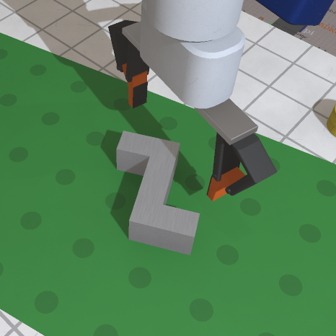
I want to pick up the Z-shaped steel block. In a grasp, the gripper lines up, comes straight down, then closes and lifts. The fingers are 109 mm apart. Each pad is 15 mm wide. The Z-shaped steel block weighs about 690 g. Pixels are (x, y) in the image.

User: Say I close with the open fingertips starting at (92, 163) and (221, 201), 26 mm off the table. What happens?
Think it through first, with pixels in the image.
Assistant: Way in: clear.
The fingers overlap it by 3 mm from their tips.
Width at the pads: 21 mm
Once gripped, the pads press on it head-on.
Weight: about 690 g
Center of mass: (155, 189), 1 mm horizontally from the middle of where it's gripped
The pads can hold that.
Answer: It's held firmly, and lifts cleanly.
